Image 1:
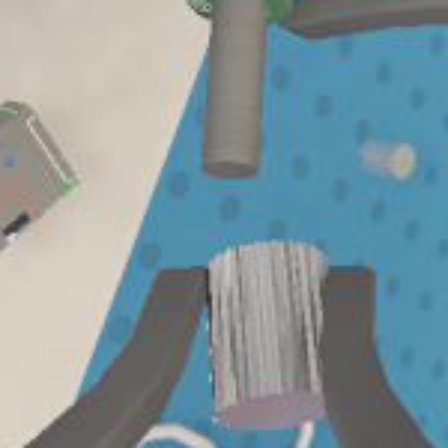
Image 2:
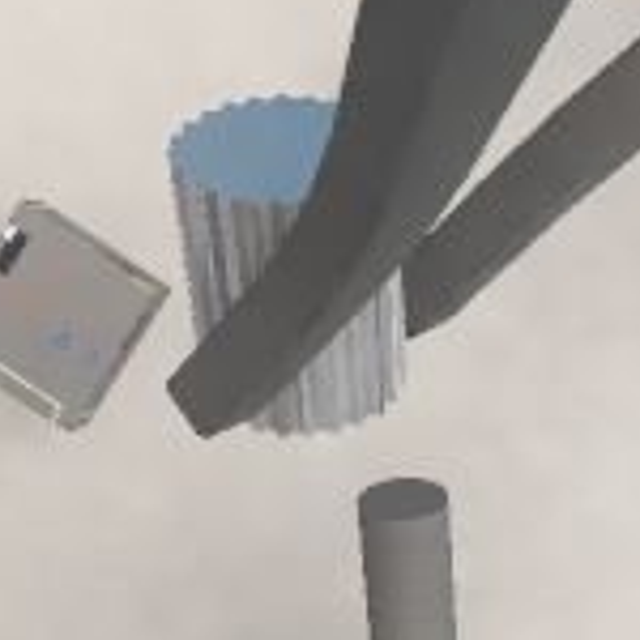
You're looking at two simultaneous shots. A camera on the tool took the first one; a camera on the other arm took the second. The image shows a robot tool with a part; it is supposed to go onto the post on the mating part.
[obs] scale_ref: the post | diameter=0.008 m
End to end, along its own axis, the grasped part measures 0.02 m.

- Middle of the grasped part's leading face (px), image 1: (266, 266)
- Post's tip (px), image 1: (229, 170)
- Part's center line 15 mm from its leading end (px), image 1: (275, 370)
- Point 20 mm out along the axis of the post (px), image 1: (221, 315)
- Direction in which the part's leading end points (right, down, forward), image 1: [-0.15, -0.86, 0.48]
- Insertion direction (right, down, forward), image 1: [0.00, -0.94, 0.34]
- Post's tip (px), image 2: (402, 498)
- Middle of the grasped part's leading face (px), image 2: (305, 374)
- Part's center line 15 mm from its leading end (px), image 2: (290, 213)
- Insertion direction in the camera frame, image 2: [0.00, 0.85, 0.52]
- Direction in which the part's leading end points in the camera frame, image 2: [-0.06, 0.72, 0.69]
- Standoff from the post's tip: 12 mm
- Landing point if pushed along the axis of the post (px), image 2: (319, 504)
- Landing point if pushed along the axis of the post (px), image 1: (270, 182)

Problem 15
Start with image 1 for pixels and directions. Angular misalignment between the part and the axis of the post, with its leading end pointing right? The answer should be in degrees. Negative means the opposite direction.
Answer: -7

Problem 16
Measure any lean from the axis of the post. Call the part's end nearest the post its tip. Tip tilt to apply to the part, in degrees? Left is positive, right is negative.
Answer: -7°

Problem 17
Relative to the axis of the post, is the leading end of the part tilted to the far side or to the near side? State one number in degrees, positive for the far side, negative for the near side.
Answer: 11

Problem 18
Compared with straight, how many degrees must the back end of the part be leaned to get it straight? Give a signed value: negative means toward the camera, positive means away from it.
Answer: +11°

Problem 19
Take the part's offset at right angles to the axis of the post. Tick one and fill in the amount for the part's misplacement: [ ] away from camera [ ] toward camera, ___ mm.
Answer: Away from camera, 5 mm

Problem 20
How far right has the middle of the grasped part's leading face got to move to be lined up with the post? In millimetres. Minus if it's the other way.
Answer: -6

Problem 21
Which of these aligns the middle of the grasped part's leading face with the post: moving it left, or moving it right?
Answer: Left

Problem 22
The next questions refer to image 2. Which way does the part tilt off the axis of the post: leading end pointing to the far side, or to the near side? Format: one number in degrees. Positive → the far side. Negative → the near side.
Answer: 13
